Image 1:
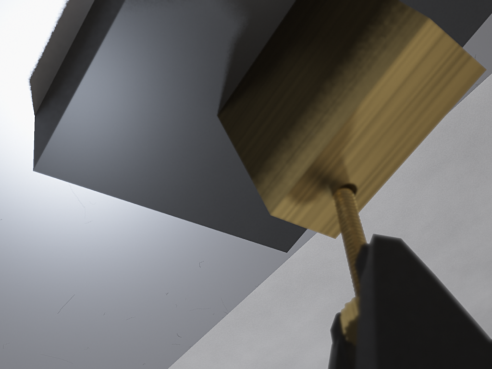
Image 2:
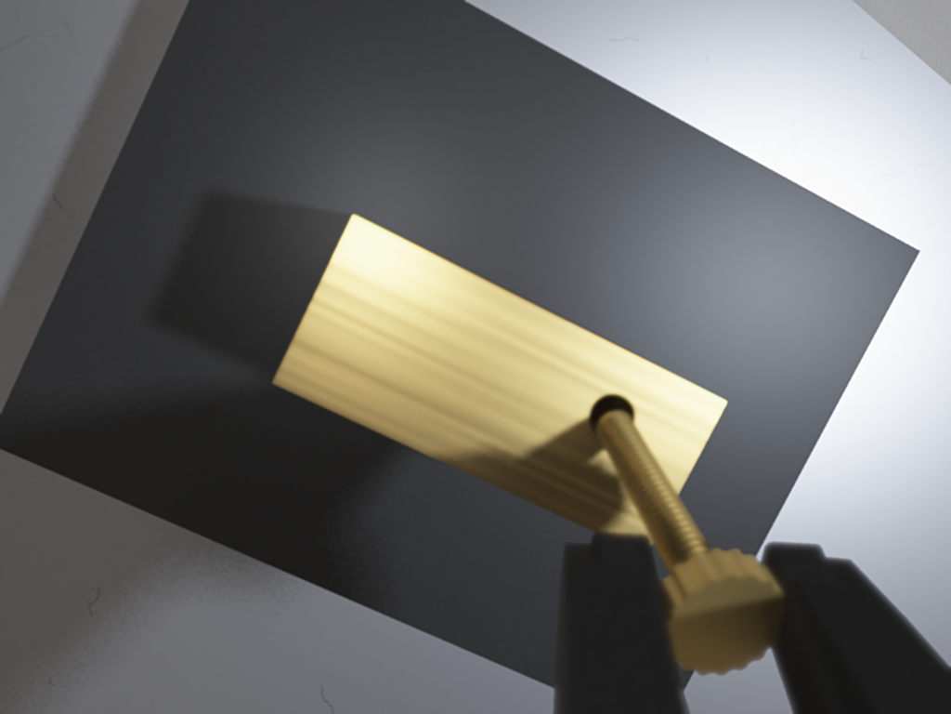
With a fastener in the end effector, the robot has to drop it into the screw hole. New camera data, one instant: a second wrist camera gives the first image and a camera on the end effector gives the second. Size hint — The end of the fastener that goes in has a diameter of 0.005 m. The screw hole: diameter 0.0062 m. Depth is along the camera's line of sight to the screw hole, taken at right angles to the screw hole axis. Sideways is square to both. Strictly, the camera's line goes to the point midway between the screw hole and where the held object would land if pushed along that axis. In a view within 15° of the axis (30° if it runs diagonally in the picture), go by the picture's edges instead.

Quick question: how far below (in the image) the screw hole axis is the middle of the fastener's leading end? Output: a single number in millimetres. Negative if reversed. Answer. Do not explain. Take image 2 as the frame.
1.1
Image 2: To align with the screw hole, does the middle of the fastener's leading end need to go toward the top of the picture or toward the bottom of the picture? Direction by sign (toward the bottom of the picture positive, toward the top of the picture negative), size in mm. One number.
-1.1
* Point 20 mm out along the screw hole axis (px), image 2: (656, 454)
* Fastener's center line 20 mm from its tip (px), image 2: (665, 516)
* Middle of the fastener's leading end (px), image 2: (614, 426)
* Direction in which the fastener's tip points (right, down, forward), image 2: [-0.15, -0.43, 0.89]
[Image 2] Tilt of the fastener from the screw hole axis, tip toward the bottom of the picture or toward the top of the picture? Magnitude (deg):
Up, 17 degrees
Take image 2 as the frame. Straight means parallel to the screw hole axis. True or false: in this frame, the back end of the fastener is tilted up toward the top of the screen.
False
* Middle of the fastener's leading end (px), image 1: (343, 196)
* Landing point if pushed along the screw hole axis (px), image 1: (341, 194)
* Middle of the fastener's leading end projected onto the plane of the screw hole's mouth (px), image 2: (613, 425)
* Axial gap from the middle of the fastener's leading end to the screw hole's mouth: 0.8 mm
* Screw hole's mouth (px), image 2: (612, 416)
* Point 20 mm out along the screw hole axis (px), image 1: (389, 250)
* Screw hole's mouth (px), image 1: (345, 193)
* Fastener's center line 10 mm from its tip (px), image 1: (350, 224)
